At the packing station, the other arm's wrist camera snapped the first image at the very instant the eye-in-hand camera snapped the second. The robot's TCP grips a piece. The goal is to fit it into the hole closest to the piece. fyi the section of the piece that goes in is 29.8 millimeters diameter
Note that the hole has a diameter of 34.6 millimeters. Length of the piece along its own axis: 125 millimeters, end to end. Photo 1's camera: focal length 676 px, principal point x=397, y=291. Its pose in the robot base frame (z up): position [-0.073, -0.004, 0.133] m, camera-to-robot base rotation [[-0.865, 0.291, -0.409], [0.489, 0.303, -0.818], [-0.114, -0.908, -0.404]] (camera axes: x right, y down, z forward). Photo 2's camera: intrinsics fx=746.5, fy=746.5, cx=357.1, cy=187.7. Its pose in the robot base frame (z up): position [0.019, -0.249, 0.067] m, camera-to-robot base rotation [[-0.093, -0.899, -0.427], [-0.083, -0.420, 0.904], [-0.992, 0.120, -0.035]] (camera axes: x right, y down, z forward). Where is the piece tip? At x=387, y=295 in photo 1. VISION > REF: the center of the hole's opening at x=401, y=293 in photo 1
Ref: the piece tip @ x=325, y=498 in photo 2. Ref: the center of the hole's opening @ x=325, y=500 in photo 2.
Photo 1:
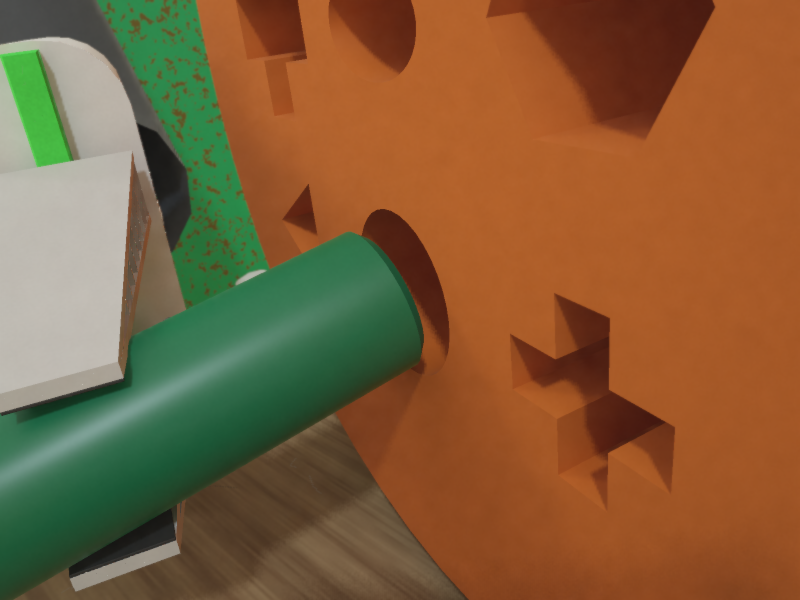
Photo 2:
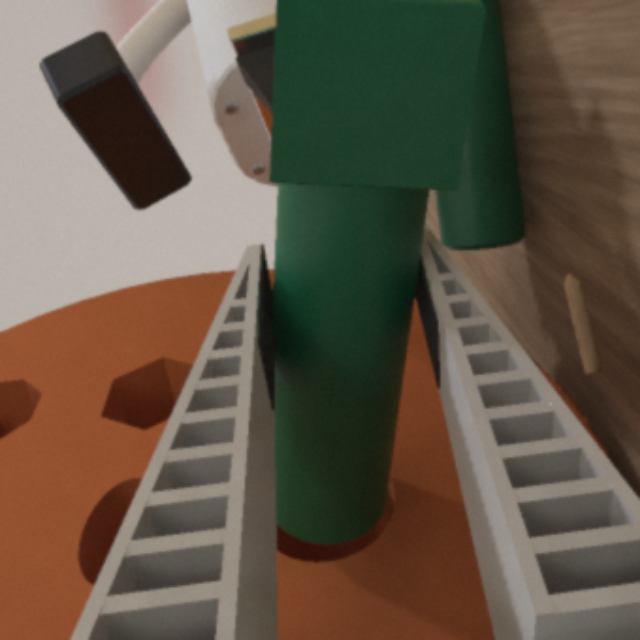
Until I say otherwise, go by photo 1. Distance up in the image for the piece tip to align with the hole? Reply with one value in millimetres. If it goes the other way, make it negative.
-0.6
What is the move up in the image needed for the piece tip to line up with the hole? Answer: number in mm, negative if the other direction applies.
-0.6
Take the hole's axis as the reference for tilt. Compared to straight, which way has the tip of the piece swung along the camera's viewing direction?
Toward the camera
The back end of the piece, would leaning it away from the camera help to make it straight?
No
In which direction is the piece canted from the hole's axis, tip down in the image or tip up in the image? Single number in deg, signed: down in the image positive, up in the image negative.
-9
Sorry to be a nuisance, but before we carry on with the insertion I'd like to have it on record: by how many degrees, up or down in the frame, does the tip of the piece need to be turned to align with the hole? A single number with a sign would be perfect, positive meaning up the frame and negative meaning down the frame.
-9°
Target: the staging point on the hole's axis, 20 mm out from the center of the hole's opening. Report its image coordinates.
x=309, y=324
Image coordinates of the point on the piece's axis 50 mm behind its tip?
x=148, y=422
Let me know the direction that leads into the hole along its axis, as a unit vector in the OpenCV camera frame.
[0.86, -0.29, 0.41]
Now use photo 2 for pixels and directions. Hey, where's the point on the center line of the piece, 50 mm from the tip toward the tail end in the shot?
x=340, y=329
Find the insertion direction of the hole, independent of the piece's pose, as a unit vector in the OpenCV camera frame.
[0.09, 0.90, 0.43]
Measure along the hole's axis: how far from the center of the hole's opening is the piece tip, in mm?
2.4 mm
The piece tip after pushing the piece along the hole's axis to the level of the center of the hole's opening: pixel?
x=326, y=505
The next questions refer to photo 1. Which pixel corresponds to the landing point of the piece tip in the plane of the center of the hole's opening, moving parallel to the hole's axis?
x=397, y=291
